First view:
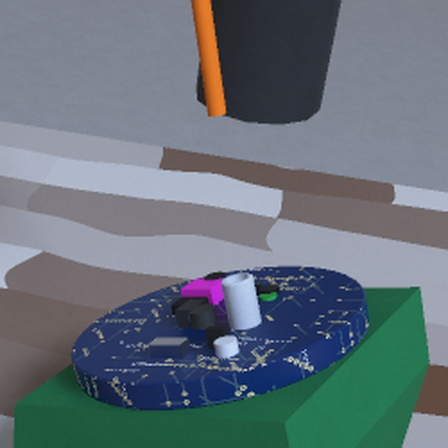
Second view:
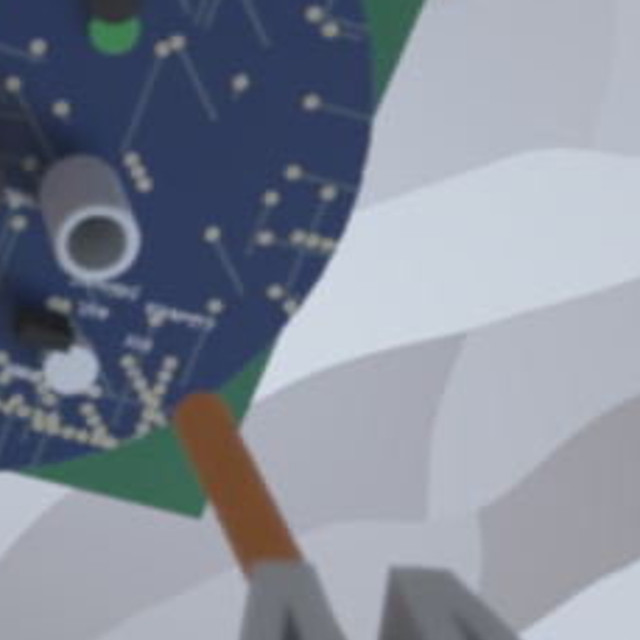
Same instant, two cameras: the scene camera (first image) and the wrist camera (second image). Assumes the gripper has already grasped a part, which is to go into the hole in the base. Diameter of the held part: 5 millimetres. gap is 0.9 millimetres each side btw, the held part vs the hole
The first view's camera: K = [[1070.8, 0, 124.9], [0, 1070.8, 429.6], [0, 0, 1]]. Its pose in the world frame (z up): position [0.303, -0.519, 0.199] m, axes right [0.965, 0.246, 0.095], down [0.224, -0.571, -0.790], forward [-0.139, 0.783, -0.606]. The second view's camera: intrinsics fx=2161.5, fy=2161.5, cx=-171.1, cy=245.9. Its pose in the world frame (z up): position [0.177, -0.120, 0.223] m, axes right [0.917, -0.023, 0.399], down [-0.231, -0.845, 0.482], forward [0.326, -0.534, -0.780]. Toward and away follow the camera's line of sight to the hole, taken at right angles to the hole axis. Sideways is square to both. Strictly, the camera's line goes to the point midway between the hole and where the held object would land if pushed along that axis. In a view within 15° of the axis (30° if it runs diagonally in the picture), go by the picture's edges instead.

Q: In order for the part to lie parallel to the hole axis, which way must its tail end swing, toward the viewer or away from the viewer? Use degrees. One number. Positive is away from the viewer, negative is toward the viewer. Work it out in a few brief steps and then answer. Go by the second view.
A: If it were straight, the part would be seen about 31° from end-on
It's seen about 33° from end-on
Its tail end leans 33 - 31 = 2° away from the viewer, so its tip points toward the viewer
=> -2
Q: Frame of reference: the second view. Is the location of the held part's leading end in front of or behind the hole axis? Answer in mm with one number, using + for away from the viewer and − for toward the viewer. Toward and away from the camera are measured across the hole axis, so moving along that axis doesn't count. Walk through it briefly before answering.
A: The second view: tip at (200, 416), hole at (96, 243)
The first view: tip at (217, 114), hole at (236, 278)
Let g be the gap along the axis, d the offset away from the second view's camera, and s the offset to the right in the second view
s ≈ 3.8 mm
In the second view it looks 17.7 mm out along the axis: 0.44 g + 0.9 d - 0.02 s = 17.7
In the first view it looks 44.2 mm out along the axis: 0.95 g - 0.3 d + 0.03 s = 44.2
Solving: g = 45.6 mm, d = -2.5 mm
=> -2.5
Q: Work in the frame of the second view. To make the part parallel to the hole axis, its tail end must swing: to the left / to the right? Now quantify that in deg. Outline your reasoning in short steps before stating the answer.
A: Tip at (200, 416)
20 mm back along its center line: (259, 536)
If it were straight, that would be at (246, 536)
The difference has a component of 12.2 px to the right
At about 12.42 px/mm, that's 12.2 / 12.42 = 1.0 mm
Its tail end leans asin(1.0 / 20) = 3° that way, so its tip points to the left
=> Left, 3°
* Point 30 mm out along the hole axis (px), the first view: (215, 175)
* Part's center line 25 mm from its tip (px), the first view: (203, 17)
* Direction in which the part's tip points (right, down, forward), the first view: [0.18, 0.89, 0.43]
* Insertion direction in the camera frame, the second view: [-0.03, -0.42, 0.91]
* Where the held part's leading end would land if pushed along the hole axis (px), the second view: (122, 212)
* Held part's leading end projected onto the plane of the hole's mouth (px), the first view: (248, 272)
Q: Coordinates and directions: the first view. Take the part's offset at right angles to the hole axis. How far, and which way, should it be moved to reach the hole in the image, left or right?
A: 3.6 mm left
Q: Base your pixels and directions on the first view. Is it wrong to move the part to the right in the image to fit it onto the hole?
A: Yes
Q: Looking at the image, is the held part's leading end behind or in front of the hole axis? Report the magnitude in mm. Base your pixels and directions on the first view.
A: Behind, 2.8 mm
